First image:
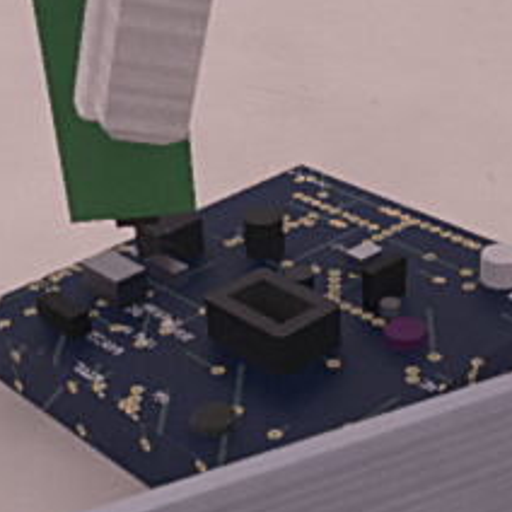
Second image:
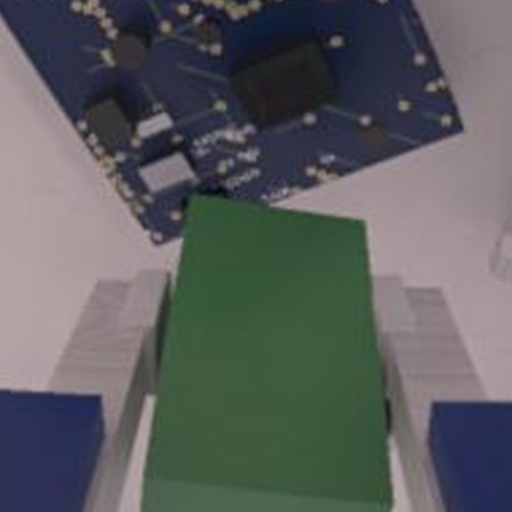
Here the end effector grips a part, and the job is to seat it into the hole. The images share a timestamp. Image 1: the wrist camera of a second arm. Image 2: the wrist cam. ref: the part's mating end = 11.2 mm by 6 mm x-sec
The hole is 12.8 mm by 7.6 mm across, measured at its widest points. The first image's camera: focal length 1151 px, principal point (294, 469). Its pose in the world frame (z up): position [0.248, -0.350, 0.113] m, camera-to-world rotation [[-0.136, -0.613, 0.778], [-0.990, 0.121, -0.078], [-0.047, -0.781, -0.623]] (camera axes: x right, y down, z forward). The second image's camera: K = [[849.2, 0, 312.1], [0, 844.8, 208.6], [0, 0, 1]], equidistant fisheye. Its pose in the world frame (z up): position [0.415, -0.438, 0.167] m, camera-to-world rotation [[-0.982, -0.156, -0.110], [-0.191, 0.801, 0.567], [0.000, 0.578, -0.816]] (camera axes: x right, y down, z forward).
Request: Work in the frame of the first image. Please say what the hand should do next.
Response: Twist the part 35.4° counterclockwise, as seen from its rear end. Move the part 19 mm right and 2 mm to the far side. Then guide it straight in.
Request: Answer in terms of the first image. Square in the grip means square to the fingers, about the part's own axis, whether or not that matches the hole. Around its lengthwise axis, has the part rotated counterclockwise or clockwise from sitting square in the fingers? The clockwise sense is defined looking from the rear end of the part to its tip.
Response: clockwise
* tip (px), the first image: (136, 209)
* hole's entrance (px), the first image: (271, 300)
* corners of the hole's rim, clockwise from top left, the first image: (226, 296), (262, 278), (317, 305), (281, 324)
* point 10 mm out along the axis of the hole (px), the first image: (267, 243)
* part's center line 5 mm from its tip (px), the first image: (132, 177)
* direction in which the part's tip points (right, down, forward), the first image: [0.04, 0.77, 0.63]
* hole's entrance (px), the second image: (284, 88)
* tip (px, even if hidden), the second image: (272, 223)
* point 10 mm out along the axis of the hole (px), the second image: (283, 113)
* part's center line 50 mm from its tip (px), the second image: (263, 430)
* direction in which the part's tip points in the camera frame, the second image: [-0.01, -0.57, 0.82]
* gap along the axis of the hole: 18 mm
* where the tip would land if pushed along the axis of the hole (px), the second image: (275, 170)
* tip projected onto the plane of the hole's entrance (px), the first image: (152, 318)
